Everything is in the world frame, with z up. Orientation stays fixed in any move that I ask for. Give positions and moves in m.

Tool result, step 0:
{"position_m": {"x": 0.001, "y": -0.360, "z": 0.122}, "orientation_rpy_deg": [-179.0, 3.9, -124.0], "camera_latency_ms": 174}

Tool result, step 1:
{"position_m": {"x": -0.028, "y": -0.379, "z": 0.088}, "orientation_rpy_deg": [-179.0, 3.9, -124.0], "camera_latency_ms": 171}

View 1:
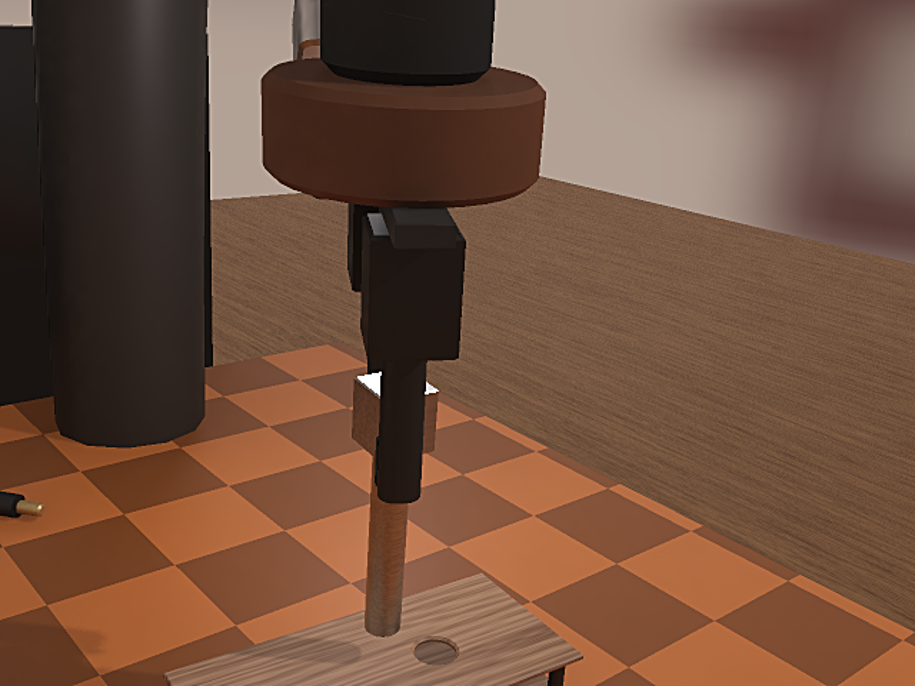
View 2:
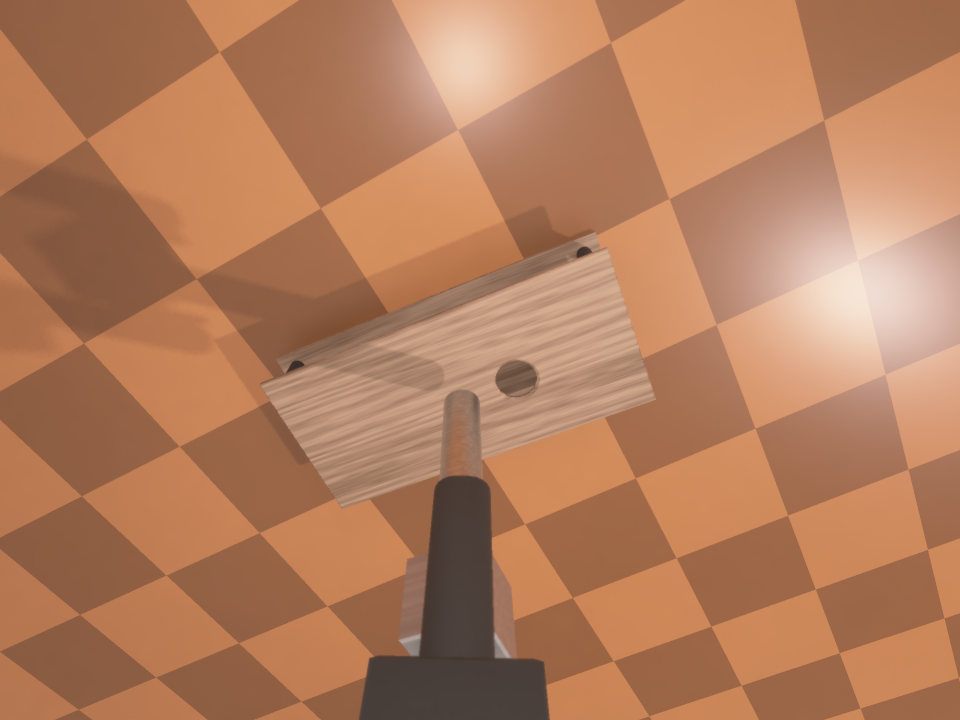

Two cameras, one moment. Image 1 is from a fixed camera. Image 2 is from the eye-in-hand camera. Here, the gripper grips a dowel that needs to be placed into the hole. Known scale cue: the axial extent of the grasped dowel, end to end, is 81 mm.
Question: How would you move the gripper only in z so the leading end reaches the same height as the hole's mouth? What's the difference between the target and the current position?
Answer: {"x": 0.000, "y": 0.000, "z": -0.012}

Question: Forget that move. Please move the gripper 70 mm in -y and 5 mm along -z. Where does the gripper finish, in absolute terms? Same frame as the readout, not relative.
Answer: {"x": -0.028, "y": -0.449, "z": 0.083}
